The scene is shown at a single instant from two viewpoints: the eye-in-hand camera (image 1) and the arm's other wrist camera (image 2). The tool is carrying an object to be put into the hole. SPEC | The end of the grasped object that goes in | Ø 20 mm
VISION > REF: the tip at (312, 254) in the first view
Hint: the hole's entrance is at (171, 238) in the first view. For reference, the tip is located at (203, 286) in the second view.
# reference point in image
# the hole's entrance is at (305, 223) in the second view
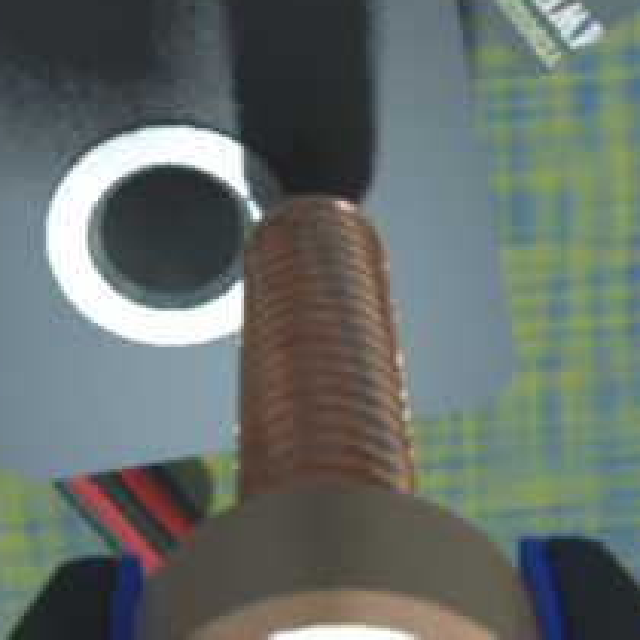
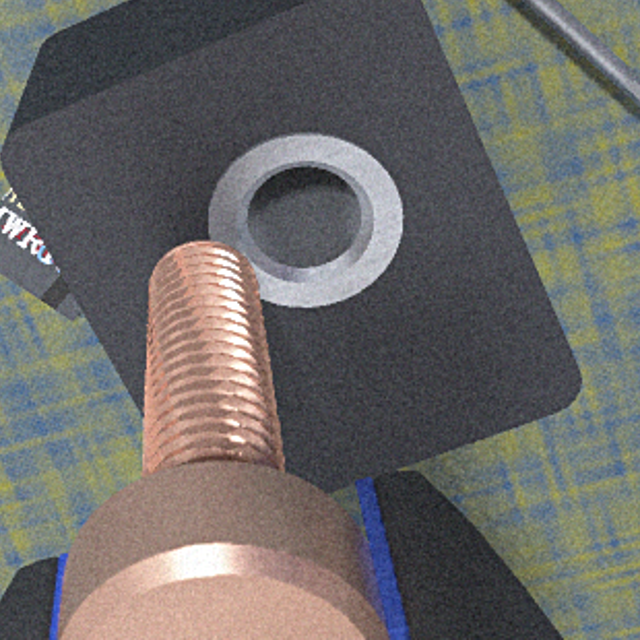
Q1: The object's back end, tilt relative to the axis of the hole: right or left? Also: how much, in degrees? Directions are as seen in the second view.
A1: Right, 1 deg
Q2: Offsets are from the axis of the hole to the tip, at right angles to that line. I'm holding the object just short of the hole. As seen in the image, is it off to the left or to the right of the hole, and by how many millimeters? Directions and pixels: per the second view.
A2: To the left, 19.2 mm
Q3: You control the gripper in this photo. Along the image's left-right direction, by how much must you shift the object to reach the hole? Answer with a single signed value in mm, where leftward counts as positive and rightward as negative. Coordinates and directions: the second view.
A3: -19.2 mm
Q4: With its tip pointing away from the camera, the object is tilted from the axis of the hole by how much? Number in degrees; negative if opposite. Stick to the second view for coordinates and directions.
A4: 0
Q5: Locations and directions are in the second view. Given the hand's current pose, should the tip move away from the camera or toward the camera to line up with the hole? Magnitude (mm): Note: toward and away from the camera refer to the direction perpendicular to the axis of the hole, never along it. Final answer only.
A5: Toward, 5.9 mm
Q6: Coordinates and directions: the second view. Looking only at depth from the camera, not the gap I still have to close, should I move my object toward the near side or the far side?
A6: Toward the near side.
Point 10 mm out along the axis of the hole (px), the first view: (168, 276)
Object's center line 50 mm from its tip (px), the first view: (326, 509)
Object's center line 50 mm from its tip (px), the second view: (214, 482)
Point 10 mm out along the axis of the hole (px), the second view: (310, 251)
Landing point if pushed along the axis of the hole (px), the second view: (203, 259)
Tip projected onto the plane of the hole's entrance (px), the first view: (309, 218)
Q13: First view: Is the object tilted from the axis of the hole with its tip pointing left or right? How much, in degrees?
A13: Right, 1 deg
